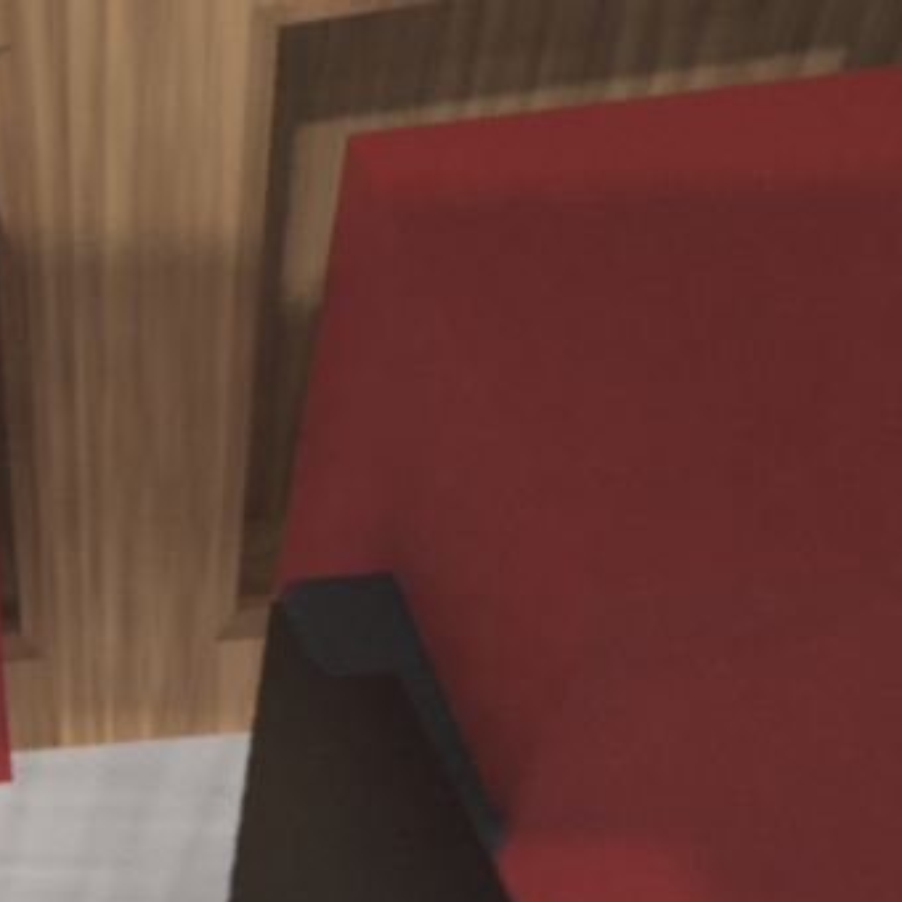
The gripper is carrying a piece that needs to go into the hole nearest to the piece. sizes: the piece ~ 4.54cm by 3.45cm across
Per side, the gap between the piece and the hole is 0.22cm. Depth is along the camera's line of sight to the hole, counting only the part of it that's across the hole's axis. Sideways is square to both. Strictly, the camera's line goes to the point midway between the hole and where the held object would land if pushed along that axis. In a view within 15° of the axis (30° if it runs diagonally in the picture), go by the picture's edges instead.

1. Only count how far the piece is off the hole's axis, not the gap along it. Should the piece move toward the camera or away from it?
toward
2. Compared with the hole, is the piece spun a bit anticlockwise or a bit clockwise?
clockwise
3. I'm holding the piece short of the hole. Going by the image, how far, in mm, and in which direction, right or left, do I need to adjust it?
1.4 mm, right
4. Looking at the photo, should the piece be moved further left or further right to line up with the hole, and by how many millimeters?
Further right, 1.4 mm
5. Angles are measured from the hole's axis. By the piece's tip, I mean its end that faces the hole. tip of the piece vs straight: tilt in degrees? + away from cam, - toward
-3°
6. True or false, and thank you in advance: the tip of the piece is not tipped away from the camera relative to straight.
True
